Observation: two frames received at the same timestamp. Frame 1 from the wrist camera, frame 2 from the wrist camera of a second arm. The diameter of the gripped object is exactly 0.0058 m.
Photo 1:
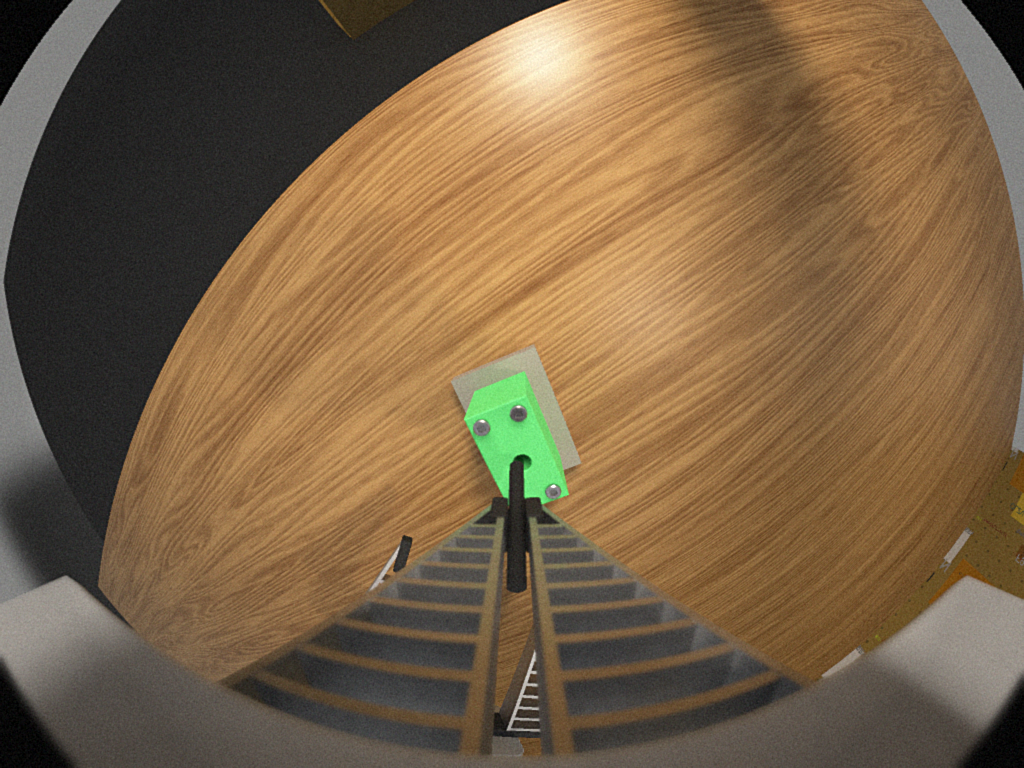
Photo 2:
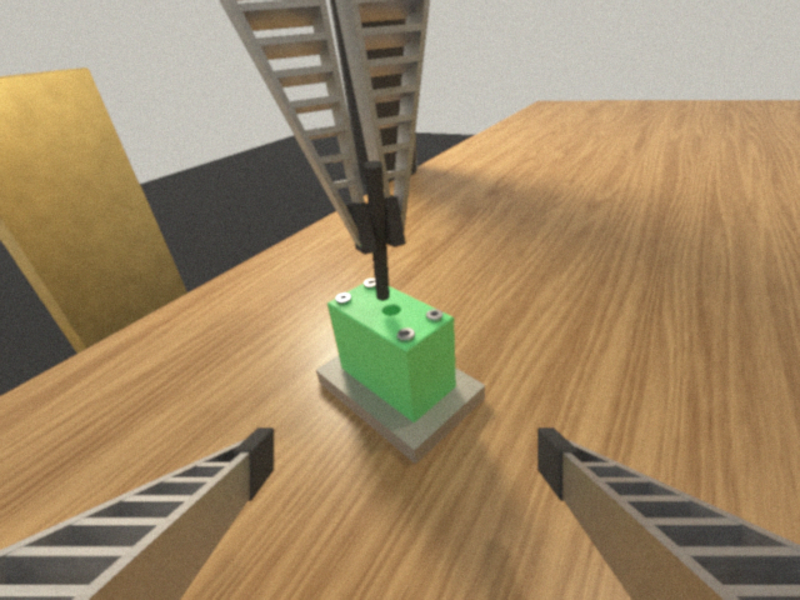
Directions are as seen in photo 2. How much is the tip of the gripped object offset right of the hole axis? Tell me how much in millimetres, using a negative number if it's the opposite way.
-3

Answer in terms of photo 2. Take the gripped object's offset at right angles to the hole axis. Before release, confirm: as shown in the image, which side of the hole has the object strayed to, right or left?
Left

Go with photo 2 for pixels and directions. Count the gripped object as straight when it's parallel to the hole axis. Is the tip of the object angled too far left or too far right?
Too far left

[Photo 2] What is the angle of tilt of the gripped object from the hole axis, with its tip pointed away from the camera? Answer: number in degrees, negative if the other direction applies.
9

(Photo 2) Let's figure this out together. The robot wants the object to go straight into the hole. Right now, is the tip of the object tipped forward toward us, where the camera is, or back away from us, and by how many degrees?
Back away from us, 9 degrees.
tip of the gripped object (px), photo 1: (516, 466)
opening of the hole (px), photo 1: (522, 463)
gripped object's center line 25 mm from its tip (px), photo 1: (516, 511)
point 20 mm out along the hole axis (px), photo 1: (522, 488)
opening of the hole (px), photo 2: (391, 309)
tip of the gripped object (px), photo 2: (383, 296)
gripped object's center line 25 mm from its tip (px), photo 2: (379, 245)
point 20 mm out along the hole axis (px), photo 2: (386, 267)
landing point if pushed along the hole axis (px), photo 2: (384, 309)
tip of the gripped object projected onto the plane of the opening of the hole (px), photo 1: (516, 459)
